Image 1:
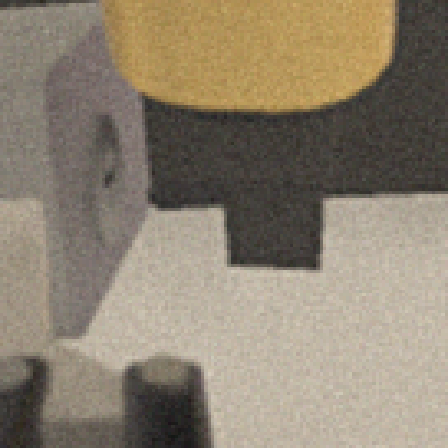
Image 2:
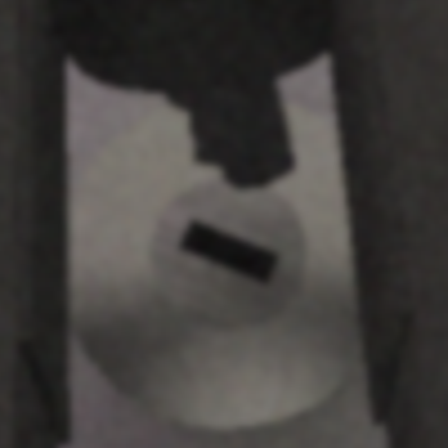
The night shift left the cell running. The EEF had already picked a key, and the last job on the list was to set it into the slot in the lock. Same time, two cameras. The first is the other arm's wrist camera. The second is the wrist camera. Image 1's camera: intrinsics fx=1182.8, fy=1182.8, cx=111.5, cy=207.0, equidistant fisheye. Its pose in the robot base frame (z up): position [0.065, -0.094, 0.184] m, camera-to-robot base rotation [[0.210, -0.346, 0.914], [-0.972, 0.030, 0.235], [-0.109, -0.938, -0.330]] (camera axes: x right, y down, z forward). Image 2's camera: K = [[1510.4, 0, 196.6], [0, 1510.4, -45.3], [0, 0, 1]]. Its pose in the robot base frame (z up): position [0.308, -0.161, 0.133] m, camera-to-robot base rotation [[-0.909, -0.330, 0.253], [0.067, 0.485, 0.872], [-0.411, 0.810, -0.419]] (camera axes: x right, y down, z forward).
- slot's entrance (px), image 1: (109, 178)
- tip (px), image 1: (147, 195)
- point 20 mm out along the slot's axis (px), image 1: (190, 175)
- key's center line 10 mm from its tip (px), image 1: (188, 192)
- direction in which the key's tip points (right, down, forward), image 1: [-0.99, 0.06, 0.14]
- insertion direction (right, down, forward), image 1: [-0.97, 0.03, 0.23]
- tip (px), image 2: (250, 174)
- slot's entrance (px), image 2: (228, 251)
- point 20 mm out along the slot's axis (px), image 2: (216, 173)
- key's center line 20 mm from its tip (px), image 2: (216, 72)
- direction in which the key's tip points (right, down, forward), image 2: [0.16, 0.52, 0.84]
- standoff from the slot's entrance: 0.0091 m
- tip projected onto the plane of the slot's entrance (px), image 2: (253, 209)
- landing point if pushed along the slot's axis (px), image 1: (111, 196)
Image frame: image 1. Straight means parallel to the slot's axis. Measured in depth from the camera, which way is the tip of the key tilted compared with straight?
Toward the camera
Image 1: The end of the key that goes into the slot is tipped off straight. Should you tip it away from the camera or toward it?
away
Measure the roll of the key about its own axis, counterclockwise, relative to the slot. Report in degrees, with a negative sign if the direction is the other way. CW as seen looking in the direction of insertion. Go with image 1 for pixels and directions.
28
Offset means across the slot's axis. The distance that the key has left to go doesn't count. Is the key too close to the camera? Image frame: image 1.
No.
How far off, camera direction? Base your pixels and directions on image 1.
0.9 mm too far from the camera.
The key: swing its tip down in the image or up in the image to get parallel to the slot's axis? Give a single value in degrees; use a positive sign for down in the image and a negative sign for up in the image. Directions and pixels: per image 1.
-2
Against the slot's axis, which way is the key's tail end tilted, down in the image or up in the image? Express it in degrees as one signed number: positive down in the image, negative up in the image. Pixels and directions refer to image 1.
-2
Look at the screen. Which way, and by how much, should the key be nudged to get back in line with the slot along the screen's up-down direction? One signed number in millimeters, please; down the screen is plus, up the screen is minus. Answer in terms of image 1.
-4.5 mm
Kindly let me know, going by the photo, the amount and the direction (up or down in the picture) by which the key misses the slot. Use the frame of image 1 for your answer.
Down, 4.5 mm
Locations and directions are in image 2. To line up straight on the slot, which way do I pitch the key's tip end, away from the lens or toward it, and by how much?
Away from the lens, 3°
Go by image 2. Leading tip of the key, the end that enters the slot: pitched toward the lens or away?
Toward the lens
